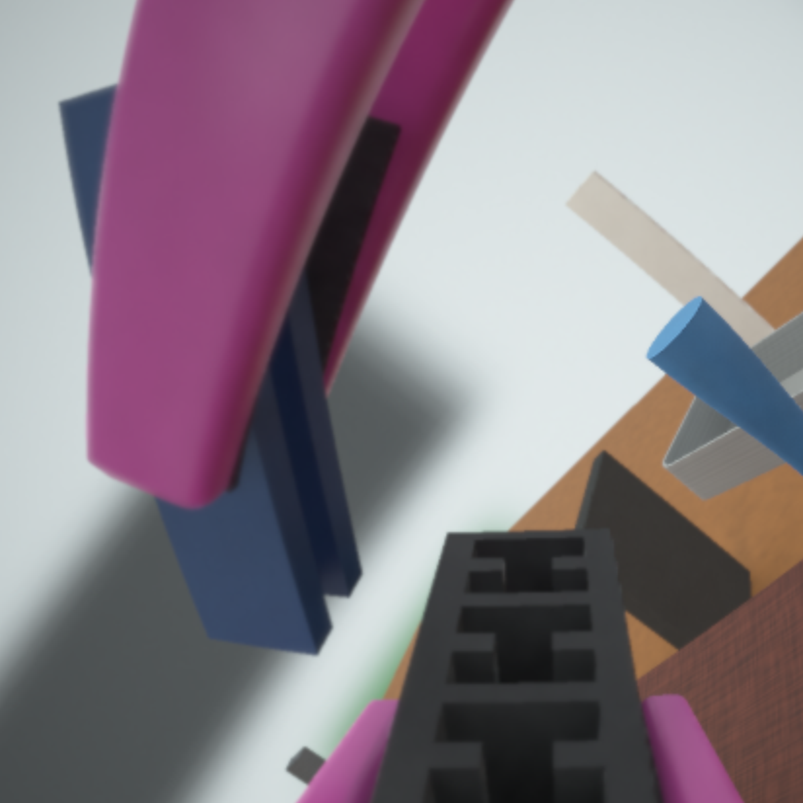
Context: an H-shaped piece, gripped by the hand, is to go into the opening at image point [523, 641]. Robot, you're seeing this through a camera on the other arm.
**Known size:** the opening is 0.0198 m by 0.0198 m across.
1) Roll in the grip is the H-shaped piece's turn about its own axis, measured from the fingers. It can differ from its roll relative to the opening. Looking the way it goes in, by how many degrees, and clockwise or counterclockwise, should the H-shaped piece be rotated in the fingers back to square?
It should be rotated 8° counterclockwise back to square.

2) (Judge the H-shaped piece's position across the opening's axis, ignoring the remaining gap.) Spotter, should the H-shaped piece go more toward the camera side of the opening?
Yes

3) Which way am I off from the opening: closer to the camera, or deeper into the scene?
Deeper into the scene.

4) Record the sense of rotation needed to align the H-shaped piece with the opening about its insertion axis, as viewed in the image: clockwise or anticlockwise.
anticlockwise

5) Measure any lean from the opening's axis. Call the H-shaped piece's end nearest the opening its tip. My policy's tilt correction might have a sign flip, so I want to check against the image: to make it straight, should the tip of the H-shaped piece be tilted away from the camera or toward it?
The tip should be tilted toward the camera.

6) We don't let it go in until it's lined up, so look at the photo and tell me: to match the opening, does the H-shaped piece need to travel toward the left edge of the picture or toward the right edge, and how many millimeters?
Toward the right edge, 33.0 mm

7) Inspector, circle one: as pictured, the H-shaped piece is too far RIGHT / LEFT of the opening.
Left

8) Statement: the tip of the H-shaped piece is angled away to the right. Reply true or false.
true
